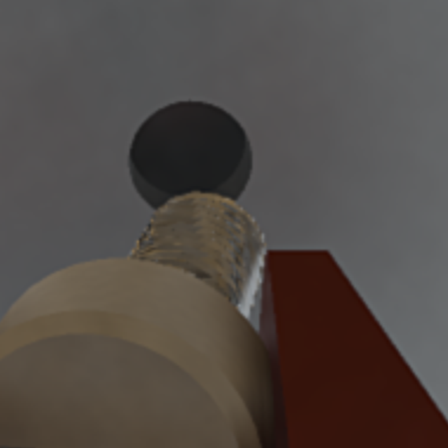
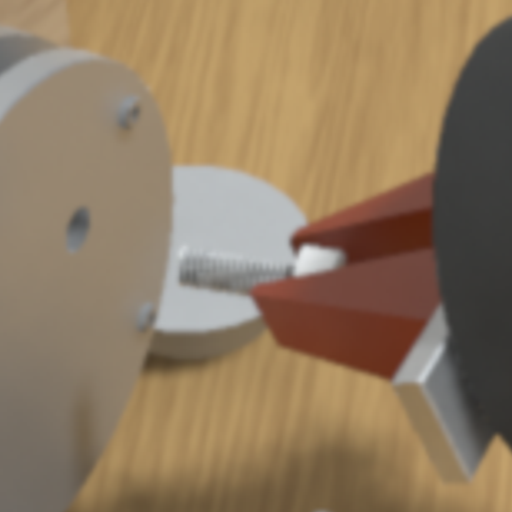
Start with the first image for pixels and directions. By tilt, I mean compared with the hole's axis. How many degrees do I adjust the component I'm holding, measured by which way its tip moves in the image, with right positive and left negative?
-12°
